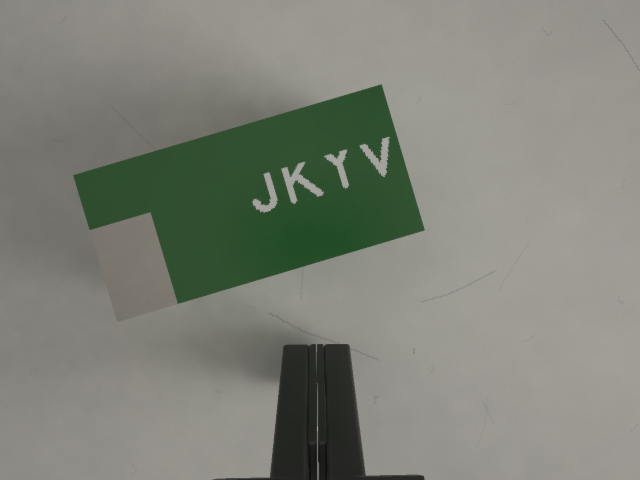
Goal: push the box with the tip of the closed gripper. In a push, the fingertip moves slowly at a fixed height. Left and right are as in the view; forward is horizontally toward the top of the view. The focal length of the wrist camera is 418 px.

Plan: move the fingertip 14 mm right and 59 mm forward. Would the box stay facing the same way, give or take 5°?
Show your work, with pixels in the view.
The push goes from [316, 366] to [364, 171].
In the view, it goes mostly up.
The center of mass is at [260, 208]. Projected to the push's height, it's at [266, 211].
The push's line passes right of the center of mass.
Pushing up, right of the center of mass, turns it counterclockwise.
Answer: No.
